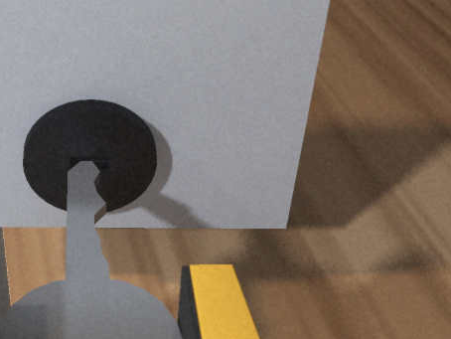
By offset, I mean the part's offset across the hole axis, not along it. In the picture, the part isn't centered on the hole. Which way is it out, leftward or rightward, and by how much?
Leftward, 1 mm
